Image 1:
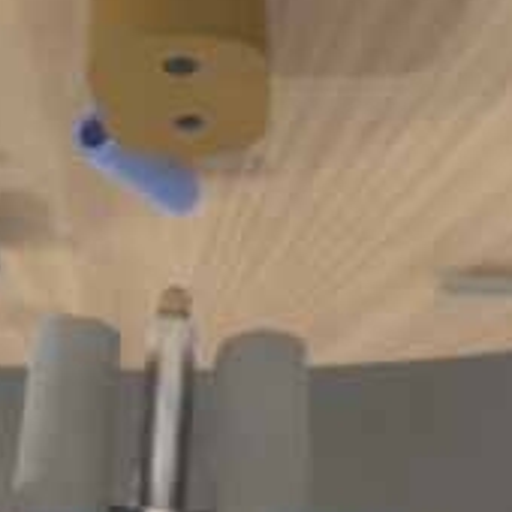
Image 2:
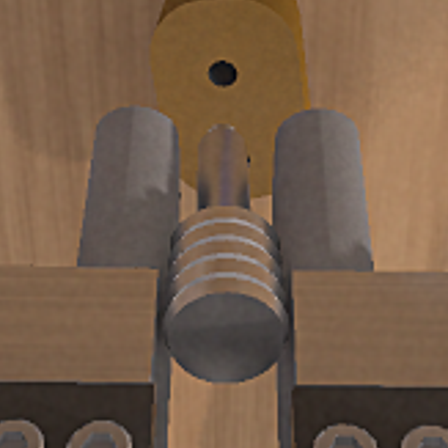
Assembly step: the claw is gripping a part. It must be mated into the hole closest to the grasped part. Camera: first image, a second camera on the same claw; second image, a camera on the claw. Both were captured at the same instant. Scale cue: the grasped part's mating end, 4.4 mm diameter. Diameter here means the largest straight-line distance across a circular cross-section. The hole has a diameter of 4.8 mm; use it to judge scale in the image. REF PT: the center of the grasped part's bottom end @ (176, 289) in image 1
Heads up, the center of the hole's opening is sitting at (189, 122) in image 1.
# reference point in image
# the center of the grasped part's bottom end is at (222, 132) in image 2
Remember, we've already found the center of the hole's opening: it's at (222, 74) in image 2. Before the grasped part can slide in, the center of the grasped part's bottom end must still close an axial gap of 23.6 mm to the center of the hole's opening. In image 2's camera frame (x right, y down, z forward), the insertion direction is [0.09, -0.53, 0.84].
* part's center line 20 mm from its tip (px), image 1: (165, 436)
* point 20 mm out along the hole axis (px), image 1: (192, 258)
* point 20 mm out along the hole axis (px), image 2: (210, 136)
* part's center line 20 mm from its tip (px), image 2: (223, 209)
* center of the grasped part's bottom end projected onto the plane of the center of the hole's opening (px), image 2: (235, 58)
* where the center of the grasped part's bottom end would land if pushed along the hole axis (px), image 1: (174, 130)

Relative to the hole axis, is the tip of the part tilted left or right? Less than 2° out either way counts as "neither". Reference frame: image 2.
left

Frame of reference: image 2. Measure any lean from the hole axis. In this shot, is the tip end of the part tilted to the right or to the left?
It's tilted to the left.

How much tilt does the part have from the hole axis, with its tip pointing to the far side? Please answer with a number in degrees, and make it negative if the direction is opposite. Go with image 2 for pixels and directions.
2.4

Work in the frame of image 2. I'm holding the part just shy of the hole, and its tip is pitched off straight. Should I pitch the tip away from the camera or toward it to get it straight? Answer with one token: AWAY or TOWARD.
TOWARD

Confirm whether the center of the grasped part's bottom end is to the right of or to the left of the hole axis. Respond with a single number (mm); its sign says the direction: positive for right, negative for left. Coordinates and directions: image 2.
1

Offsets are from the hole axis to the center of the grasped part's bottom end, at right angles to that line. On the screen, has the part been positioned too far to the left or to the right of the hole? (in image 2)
It has been positioned too far to the right.

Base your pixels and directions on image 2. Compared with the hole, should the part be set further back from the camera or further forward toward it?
Further back

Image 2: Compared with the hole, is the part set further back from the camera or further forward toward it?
Further forward

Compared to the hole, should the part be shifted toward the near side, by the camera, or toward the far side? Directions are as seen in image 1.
Toward the near side, 3 mm.

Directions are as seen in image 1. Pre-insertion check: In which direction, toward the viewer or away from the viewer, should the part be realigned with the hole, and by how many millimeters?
Toward the viewer, 3 mm
